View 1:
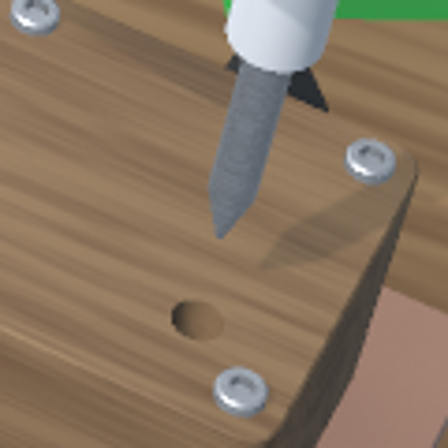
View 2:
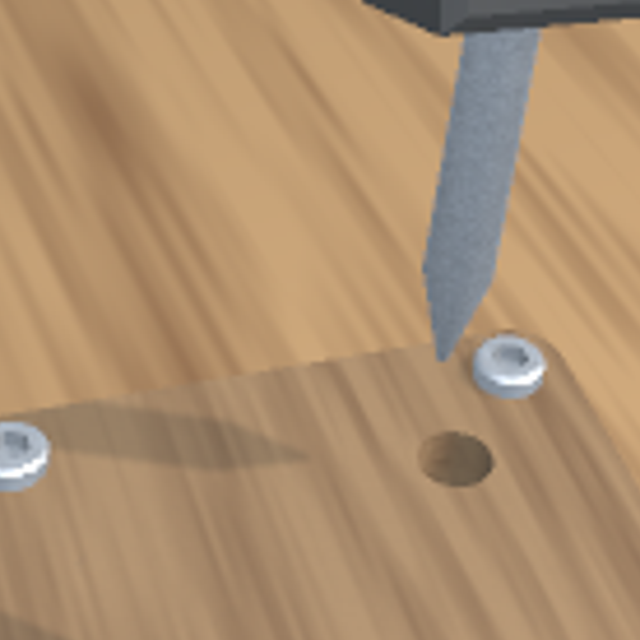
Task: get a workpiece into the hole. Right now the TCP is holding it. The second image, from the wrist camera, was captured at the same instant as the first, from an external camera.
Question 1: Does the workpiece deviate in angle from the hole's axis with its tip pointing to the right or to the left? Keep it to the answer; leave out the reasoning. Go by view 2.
Left
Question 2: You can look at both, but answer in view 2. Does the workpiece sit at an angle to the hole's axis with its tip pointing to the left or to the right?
Left
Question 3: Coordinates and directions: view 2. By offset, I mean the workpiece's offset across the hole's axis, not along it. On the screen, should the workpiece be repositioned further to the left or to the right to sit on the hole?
It should be repositioned further to the right.
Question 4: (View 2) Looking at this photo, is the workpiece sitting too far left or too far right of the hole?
It's sitting too far left.
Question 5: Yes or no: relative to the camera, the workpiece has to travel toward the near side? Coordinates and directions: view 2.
No
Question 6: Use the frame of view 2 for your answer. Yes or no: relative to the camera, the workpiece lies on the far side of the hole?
No
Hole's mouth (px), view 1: (197, 320)
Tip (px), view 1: (219, 237)
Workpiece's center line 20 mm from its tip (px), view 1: (253, 116)
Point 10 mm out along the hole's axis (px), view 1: (215, 260)
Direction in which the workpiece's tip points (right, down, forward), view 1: [-0.06, 0.73, 0.68]
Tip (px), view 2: (441, 358)
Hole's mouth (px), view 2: (455, 459)
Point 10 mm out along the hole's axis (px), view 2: (471, 354)
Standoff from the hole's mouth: 11 mm
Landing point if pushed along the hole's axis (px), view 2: (424, 472)
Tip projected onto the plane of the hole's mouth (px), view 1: (200, 301)
